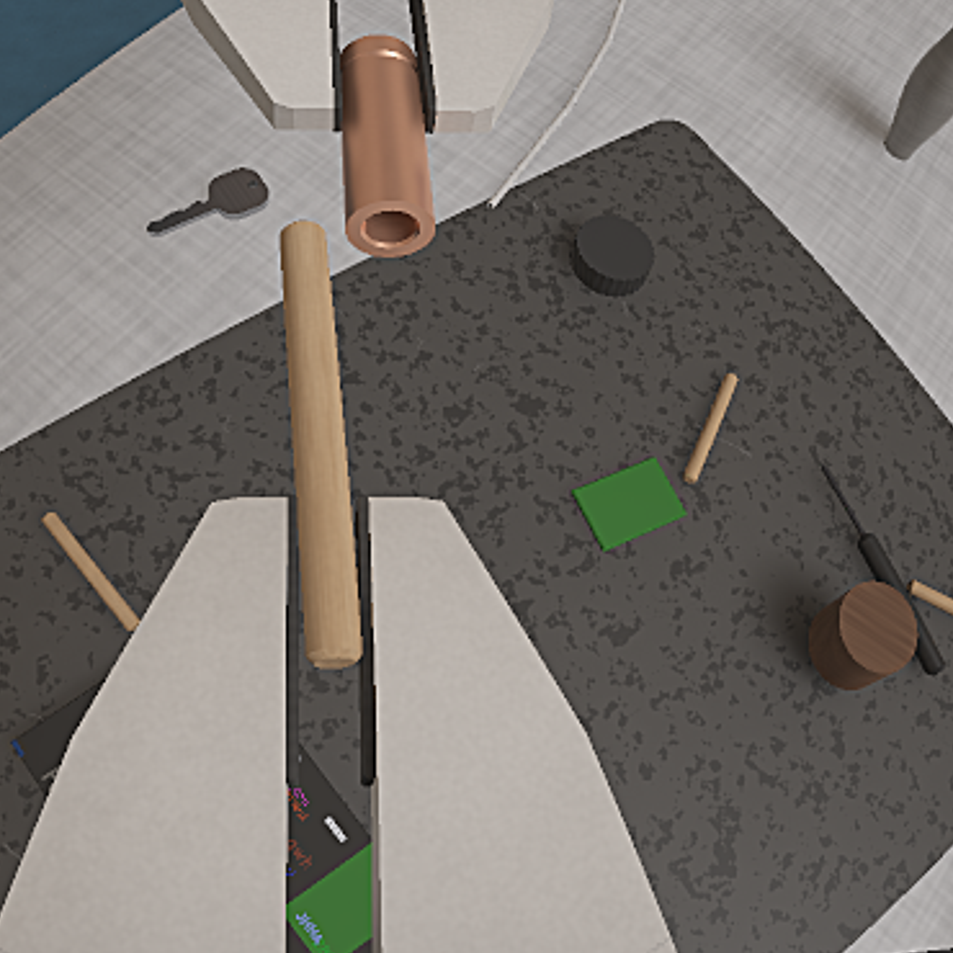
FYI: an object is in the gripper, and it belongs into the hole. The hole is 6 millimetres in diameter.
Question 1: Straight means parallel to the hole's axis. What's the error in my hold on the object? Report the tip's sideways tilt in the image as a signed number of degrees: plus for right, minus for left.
-3°
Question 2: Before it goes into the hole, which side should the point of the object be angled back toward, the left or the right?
It should be angled back toward the right.
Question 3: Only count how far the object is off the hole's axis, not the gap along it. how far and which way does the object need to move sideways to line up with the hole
10 mm right
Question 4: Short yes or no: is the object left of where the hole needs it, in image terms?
Yes
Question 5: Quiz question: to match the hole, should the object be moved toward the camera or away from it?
Away from it
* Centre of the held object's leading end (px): (302, 231)
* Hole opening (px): (390, 229)
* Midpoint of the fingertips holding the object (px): (327, 505)
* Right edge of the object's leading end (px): (318, 229)
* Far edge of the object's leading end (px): (303, 241)
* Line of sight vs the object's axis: 51 degrees
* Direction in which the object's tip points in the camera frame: [-0.04, -0.92, 0.39]
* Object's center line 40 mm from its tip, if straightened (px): (305, 575)
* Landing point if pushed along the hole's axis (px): (301, 214)
